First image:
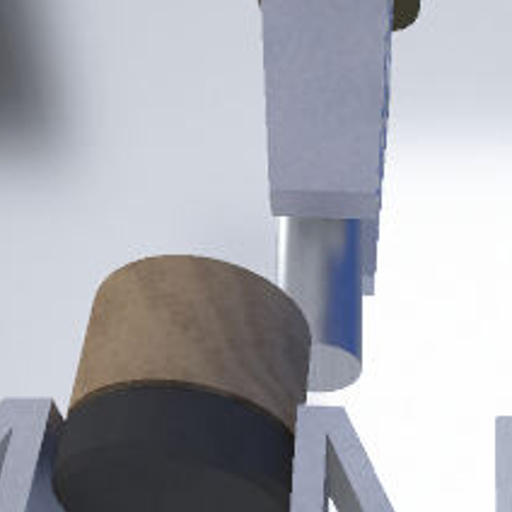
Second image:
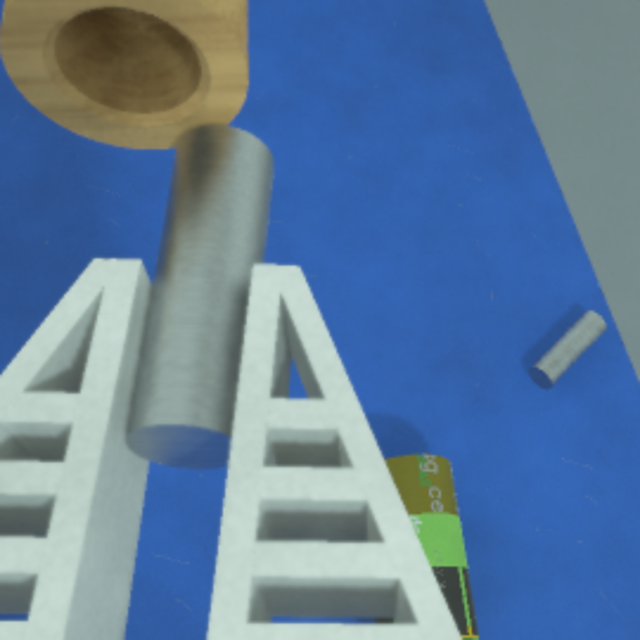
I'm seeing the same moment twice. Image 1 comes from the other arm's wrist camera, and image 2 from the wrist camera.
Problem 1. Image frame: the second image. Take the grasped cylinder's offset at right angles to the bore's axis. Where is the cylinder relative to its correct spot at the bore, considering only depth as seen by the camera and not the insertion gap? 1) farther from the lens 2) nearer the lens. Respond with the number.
1
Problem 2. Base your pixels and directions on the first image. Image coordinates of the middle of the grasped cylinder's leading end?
x=316, y=369
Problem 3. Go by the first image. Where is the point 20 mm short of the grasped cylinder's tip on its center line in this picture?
x=320, y=241
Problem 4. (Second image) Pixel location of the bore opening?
x=129, y=71
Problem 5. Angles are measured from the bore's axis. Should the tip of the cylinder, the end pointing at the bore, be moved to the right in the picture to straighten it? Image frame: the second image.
No
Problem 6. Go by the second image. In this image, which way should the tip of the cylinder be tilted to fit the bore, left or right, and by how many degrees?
Left, 5.7 degrees
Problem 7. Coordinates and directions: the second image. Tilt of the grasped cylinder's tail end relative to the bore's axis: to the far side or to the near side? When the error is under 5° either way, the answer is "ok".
ok
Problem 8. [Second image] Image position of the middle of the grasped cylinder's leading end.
x=225, y=159
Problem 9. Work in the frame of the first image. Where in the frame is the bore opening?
x=204, y=332
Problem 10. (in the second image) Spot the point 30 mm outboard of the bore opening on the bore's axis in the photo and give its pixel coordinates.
x=112, y=318
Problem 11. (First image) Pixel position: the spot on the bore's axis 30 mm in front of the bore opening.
x=232, y=153
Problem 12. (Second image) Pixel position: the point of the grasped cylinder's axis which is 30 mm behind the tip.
x=194, y=382
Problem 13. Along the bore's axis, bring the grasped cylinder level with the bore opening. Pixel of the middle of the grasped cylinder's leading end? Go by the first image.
x=315, y=379
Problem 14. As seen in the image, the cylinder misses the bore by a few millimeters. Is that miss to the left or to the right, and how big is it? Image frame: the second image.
To the right, 10.7 mm
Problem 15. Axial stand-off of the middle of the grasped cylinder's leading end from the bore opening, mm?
1.6 mm
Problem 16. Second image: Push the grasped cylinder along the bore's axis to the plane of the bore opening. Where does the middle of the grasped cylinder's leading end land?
x=225, y=148
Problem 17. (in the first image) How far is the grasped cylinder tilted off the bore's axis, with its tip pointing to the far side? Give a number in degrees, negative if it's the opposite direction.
+5.0
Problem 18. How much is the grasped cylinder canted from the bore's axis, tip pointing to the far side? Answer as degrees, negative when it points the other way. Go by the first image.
+5.0
